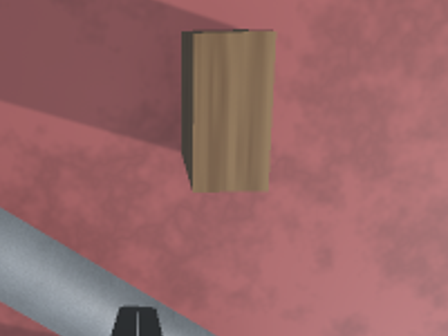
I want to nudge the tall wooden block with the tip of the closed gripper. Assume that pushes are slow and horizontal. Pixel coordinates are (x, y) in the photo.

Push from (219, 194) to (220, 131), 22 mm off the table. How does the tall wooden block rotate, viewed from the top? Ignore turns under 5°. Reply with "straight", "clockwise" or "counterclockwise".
straight

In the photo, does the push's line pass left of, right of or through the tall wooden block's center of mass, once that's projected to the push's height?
Through it

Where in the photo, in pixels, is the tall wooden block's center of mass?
(220, 102)

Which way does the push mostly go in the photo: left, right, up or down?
up
